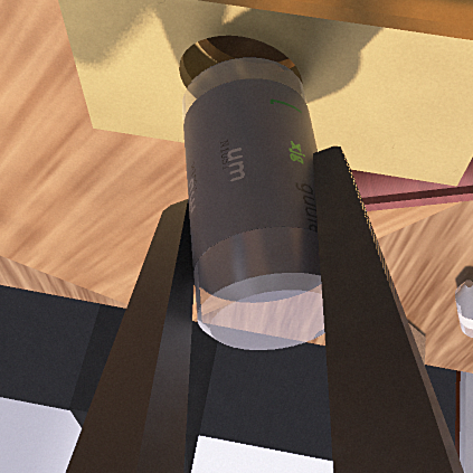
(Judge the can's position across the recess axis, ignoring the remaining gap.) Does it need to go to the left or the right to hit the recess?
left
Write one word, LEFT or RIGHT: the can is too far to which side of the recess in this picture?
RIGHT
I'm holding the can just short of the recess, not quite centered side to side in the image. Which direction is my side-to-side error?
Rightward.
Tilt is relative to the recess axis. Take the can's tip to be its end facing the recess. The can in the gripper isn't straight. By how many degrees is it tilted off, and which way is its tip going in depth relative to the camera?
7.8°, tip away from the camera
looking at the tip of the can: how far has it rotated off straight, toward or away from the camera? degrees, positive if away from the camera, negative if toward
+7.8°
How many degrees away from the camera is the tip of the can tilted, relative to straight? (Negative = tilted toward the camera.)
7.8°
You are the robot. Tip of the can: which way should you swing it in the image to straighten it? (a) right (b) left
a
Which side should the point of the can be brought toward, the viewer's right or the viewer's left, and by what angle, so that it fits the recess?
The viewer's right, 15.1°
